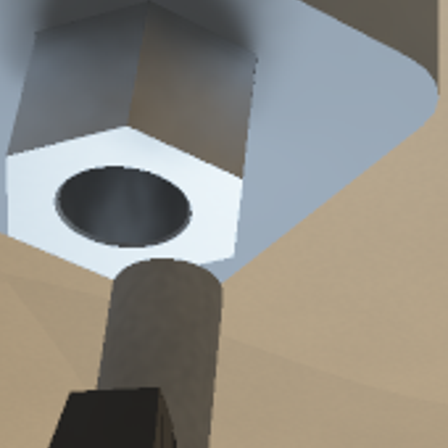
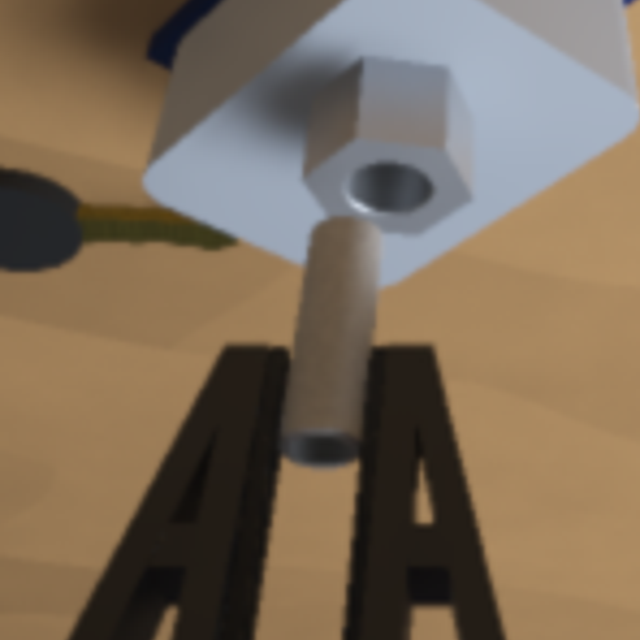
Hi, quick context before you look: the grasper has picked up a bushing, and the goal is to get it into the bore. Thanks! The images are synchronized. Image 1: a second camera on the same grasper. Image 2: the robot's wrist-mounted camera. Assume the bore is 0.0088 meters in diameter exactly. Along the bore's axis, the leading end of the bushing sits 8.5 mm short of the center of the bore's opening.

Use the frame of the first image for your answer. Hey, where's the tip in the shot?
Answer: (167, 291)

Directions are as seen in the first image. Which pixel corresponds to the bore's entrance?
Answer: (123, 208)

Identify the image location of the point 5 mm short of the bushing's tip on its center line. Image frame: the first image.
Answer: (158, 364)

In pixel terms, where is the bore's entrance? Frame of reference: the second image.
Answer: (388, 189)

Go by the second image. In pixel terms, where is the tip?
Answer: (346, 237)

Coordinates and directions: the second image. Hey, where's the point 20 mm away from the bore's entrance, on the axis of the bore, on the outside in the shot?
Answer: (376, 382)

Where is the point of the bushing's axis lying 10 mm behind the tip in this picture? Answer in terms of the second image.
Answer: (334, 338)

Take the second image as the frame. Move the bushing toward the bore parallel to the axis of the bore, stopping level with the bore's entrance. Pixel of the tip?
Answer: (353, 162)

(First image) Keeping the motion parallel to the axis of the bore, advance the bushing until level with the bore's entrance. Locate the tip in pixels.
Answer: (184, 176)

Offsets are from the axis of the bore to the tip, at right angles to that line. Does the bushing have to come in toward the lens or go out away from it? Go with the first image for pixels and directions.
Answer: out

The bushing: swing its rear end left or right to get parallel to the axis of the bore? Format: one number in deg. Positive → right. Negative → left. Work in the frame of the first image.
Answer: -0.9

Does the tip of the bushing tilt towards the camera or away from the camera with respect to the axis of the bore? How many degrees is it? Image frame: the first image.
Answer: 1.6 deg away
